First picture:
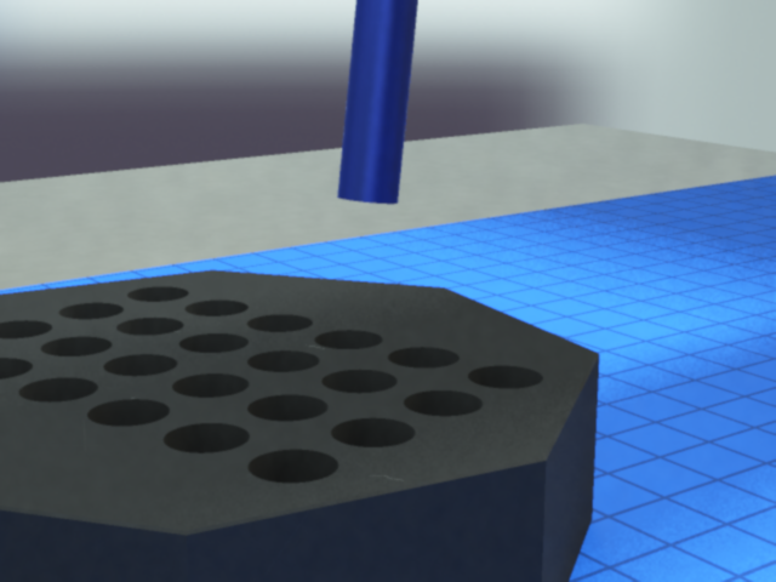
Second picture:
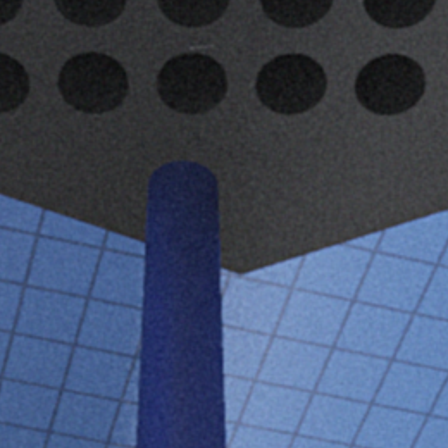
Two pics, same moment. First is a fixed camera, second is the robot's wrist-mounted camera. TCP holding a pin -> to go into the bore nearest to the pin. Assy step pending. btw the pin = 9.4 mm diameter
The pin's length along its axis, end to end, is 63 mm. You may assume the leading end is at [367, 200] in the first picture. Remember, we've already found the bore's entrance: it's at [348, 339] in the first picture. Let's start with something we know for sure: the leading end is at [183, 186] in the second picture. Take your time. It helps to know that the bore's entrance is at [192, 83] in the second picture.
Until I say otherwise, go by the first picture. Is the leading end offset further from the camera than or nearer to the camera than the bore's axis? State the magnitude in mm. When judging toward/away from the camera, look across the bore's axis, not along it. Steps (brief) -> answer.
The first picture: leading end at [367, 200], bore at [348, 339]
The second picture: leading end at [183, 186], bore at [192, 83]
Let g be the gap along the axis, d the offset away from the first picture's camera, and s the offset to the right in the first picture
s ≈ 3.0 mm
In the first picture it looks 21.6 mm out along the axis: 0.96 g + 0.28 d = 21.6
In the second picture it looks -1.5 mm across the axis (right is positive): 0.63 d - 0.78 s = -1.5
Solving: g = 22.1 mm, d = 1.3 mm
Answer: 1.3 mm further
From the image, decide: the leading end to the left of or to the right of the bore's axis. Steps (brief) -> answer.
Leading end at [367, 200], bore at [348, 339]
Gap along the axis ≈ 22.1 mm
Pushed straight in, it lands at [367, 337]
Its miss has a component of 19.0 px to the right
Scale that way ≈ 6.3 px/mm
Offset = 19.0 / 6.3 = 3.0 mm
Answer: right
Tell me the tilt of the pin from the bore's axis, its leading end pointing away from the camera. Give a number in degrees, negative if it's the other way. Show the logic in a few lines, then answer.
If it were straight, the pin would be seen about 80° from end-on
It's seen about 86° from end-on
Its rear end leans 86 - 80 = 6° further from the camera, so its leading end points nearer to the camera
Answer: -6
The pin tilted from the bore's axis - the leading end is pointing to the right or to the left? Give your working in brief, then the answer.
Leading end at [367, 200]
20 mm back along its center line: [380, 70]
If it were straight, that would be at [367, 70]
The difference has a component of 12.9 px to the right
At about 6.57 px/mm, that's 12.9 / 6.57 = 2.0 mm
Its rear end leans asin(2.0 / 20) = 6° that way, so its leading end points to the left
Answer: left
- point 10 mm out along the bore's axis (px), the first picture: [348, 278]
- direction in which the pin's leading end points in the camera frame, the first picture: [-0.10, 0.98, 0.14]
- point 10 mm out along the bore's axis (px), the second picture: [192, 119]
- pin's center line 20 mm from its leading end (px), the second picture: [182, 306]
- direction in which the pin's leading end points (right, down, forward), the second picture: [0.01, -0.57, 0.82]
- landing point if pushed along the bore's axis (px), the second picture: [182, 100]
